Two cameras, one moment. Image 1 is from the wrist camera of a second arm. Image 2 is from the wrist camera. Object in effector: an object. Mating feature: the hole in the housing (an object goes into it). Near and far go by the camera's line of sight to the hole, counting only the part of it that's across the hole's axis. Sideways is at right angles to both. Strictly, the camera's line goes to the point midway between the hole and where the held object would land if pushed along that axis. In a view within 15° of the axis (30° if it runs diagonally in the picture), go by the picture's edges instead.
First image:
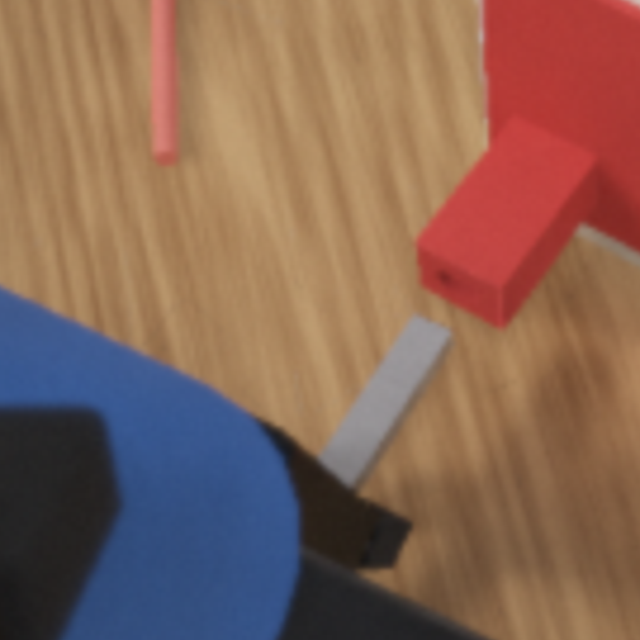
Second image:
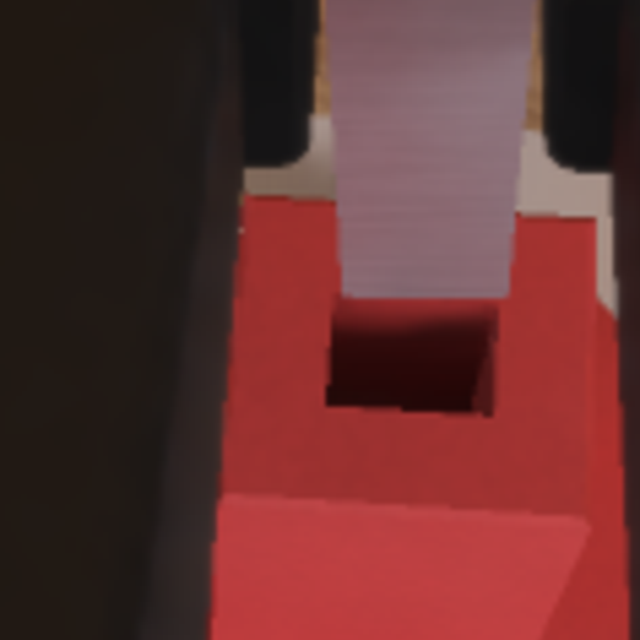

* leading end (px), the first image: [435, 328]
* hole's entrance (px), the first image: [459, 288]
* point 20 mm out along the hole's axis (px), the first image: [391, 377]
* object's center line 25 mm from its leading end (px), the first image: [356, 448]
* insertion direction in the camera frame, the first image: [0.49, -0.74, 0.46]
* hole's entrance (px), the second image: [413, 354]
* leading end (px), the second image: [425, 247]
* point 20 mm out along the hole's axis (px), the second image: [444, 205]
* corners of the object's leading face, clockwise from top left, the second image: [345, 194], [507, 196], [507, 301], [342, 299]
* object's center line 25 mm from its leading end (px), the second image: [429, 22]
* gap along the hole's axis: 7.5 mm
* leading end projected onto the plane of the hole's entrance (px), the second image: [415, 300]
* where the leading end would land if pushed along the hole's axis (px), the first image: [460, 295]
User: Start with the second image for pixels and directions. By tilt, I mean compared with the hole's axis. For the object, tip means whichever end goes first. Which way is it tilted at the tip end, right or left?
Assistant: right
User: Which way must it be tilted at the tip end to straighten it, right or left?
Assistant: left
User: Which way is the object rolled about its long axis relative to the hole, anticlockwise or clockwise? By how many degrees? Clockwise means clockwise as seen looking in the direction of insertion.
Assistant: anticlockwise, 2°
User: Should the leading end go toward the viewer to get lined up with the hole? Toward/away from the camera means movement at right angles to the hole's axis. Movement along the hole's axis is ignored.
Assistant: yes
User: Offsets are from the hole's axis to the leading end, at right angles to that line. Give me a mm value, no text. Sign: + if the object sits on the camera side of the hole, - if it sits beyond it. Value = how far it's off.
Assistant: -2.5
